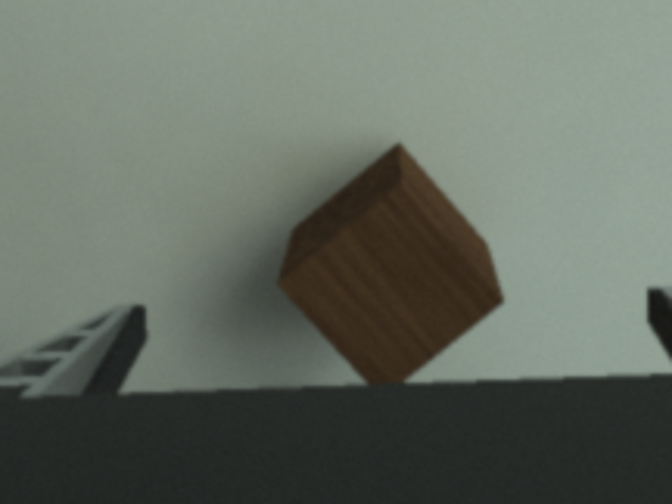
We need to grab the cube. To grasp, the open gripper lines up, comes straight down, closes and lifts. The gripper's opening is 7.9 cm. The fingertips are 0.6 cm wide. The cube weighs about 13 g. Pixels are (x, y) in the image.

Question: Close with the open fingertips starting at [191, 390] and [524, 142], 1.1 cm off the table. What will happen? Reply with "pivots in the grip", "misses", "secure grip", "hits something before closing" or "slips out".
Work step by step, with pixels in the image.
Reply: Way in: clear.
The fingers overlap it by 1.6 cm from their tips.
Width at the pads: 2.7 cm
Once gripped, the pads press on it head-on.
Weight: about 13 g
Center of mass: [390, 262], 0.3 cm horizontally from the middle of where it's gripped
The pads can hold that.
Answer: secure grip
